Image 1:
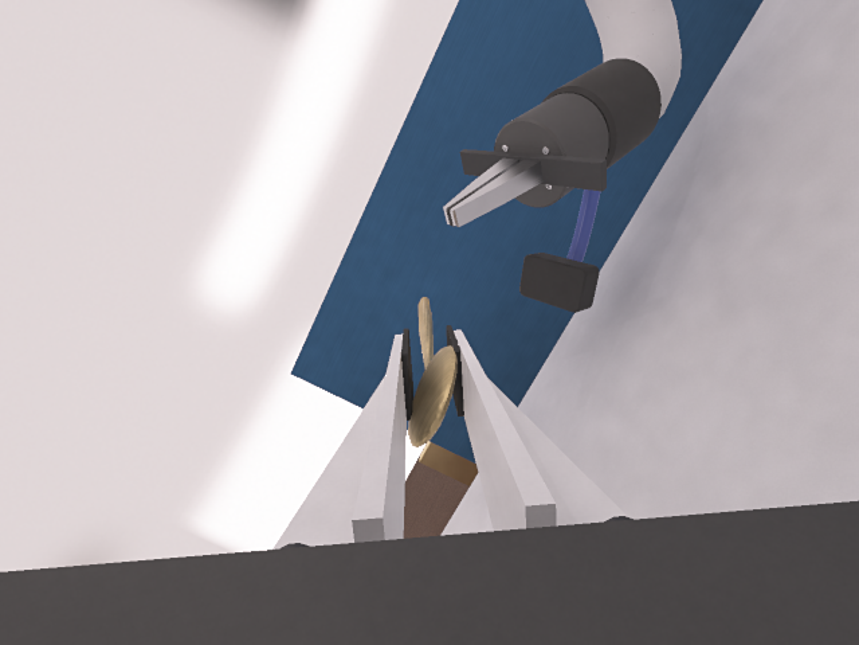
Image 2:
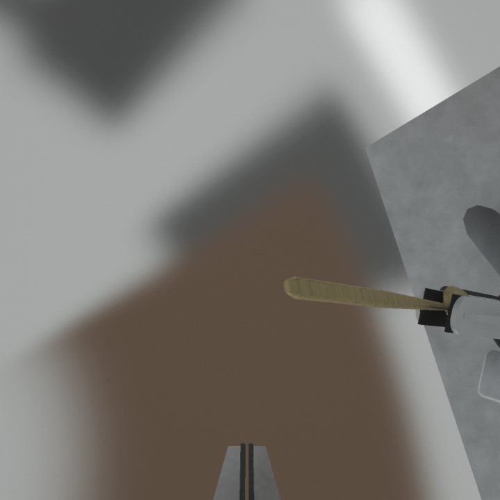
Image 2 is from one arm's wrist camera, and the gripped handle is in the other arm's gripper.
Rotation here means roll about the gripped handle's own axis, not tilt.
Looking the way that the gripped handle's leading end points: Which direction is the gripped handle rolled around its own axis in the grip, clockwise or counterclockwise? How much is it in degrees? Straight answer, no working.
31° clockwise
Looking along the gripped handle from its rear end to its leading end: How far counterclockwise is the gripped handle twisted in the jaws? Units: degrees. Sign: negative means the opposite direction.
-31
